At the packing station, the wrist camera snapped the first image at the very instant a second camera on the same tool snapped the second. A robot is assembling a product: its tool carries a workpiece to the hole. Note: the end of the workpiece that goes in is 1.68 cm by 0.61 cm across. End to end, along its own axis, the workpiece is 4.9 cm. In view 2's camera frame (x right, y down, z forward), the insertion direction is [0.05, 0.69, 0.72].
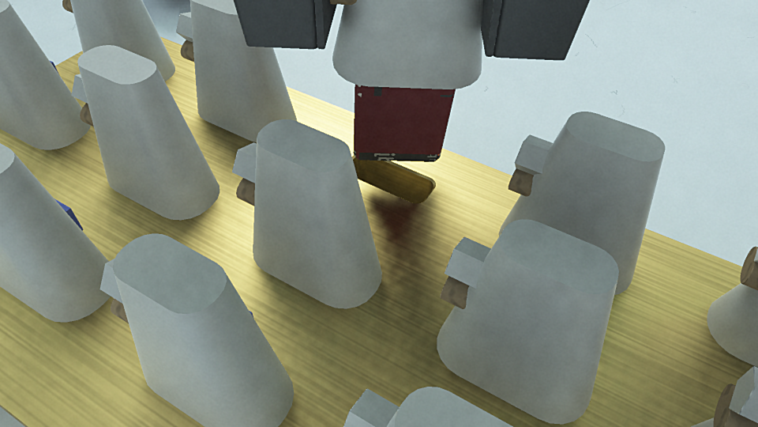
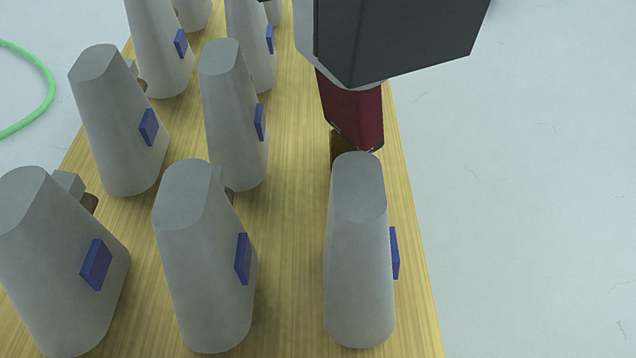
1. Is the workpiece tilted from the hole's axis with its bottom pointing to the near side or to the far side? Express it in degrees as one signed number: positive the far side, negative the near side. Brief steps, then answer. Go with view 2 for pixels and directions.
Bottom at (353, 131)
10 mm back along its center line: (349, 99)
If it were straight, that would be at (353, 95)
The difference has a component of 3.1 px to the near side
At about 2.83 px/mm, that's 3.1 / 2.83 = 1.1 mm
Its upper end leans asin(1.1 / 10) = 6° that way, so its bottom points to the far side
Final answer: 6
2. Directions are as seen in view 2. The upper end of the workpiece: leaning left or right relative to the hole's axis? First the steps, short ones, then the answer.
Bottom at (353, 131)
10 mm back along its center line: (349, 99)
If it were straight, that would be at (353, 95)
The difference has a component of 4.4 px left
At about 4.73 px/mm, that's 4.4 / 4.73 = 0.9 mm
Its upper end leans asin(0.9 / 10) = 5° that way, so its bottom points right
Final answer: Left
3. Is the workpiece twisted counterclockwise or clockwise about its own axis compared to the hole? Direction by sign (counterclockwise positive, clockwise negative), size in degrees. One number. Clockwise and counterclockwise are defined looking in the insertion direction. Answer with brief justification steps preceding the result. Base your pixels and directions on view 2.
Across its bottom, its midline runs from (343, 137) to (363, 125)
Matched to the hole, that would run from (340, 133) to (366, 130)
So it's rolled about 32° counterclockwise
Final answer: 32
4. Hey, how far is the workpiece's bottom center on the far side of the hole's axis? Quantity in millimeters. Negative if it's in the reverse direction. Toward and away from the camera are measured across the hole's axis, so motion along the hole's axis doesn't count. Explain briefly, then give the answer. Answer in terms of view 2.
View 2: bottom at (353, 131), hole at (346, 150)
View 1: bottom at (396, 149), hole at (388, 176)
Let g be the gap along the axis, d the offset away from view 2's camera, and s the offset to the right in view 2
s ≈ 1.6 mm
In view 2 it looks 4.2 mm out along the axis: 0.74 g + 0.68 d - 0.01 s = 4.2
In view 1 it looks 1.2 mm across the axis (right is positive): -0.85 d + 0.52 s = 1.2
Solving: g = 6.1 mm, d = -0.4 mm
Final answer: -0.4
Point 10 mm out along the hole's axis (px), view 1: (390, 137)
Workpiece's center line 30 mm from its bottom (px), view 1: (412, 18)
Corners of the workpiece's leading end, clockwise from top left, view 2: (324, 118), (344, 107), (385, 145), (364, 158)
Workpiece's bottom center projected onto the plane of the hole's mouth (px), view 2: (353, 151)
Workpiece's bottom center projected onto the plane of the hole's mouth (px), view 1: (395, 172)
